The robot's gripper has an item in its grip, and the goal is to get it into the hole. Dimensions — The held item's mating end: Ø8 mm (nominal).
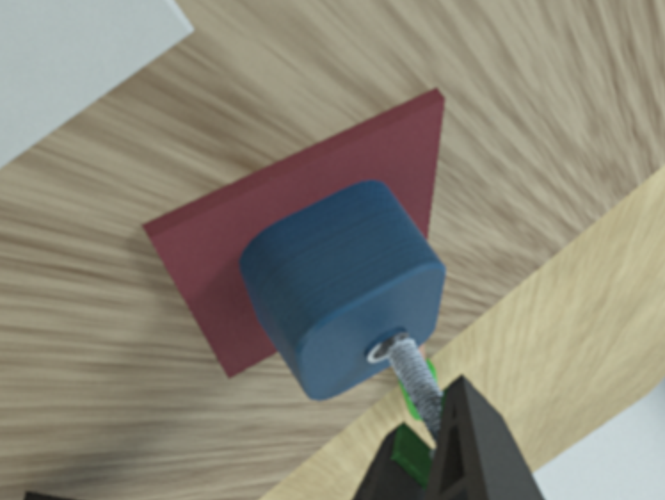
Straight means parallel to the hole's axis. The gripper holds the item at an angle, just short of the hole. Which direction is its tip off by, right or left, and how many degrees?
Right, 5.4 degrees
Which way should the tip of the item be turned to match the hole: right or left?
Left
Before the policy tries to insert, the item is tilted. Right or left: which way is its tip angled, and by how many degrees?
Right, 5.4 degrees
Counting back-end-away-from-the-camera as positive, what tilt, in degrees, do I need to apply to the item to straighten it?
5.1 degrees
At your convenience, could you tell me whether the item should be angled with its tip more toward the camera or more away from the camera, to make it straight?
Toward
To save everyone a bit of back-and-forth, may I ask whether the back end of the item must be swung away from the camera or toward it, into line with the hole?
Away
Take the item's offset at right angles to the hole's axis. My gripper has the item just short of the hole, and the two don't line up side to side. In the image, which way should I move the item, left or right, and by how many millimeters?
Left, 2.3 mm
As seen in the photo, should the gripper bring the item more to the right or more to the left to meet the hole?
It should bring it more to the left.
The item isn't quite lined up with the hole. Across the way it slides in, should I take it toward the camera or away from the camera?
toward
